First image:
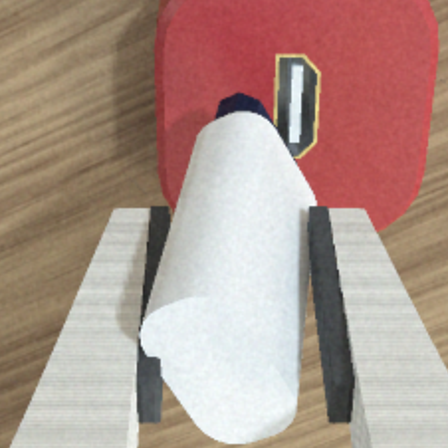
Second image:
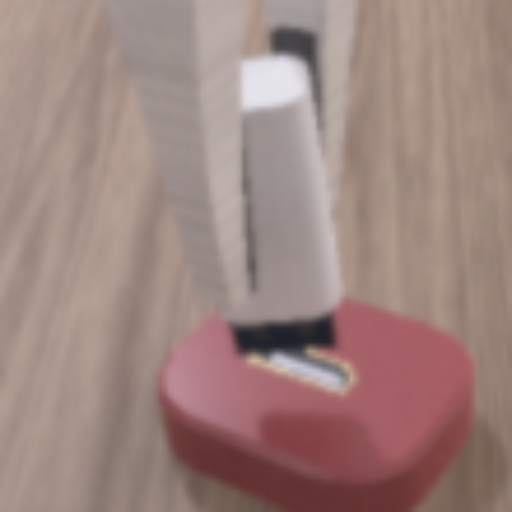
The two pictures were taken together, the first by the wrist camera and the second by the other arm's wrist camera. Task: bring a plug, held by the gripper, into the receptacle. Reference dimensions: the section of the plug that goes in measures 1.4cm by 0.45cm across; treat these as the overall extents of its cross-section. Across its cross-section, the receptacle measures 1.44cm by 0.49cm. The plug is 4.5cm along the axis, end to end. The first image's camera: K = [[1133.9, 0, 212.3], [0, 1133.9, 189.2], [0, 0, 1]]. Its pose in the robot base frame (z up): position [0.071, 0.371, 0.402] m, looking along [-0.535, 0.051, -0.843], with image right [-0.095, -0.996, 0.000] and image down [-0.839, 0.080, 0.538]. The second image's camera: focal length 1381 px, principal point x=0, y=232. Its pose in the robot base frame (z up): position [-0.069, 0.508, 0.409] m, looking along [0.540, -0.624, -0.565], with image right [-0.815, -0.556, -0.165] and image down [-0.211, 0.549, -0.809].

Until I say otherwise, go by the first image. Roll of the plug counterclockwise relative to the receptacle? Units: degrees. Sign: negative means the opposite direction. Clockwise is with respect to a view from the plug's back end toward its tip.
30

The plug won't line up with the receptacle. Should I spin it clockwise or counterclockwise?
Spin it 30° clockwise.

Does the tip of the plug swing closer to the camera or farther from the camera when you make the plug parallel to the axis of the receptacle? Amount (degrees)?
Closer, 2°

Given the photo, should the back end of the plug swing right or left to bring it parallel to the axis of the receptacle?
Right
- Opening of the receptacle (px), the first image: x=296, y=108
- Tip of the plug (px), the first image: x=263, y=138
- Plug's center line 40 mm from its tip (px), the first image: x=225, y=339
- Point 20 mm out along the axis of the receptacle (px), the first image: x=307, y=191
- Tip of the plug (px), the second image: x=286, y=342
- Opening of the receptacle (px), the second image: x=305, y=364
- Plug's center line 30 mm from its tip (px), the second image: x=254, y=179
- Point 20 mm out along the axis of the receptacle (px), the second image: x=299, y=255
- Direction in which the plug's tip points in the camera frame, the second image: [0.26, 0.74, 0.62]
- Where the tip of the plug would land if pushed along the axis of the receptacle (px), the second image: x=289, y=383
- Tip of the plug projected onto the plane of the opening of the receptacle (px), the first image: x=261, y=108

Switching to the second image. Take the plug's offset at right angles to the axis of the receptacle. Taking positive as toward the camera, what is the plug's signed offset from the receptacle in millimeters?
+3.9 mm

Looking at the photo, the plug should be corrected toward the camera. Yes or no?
No
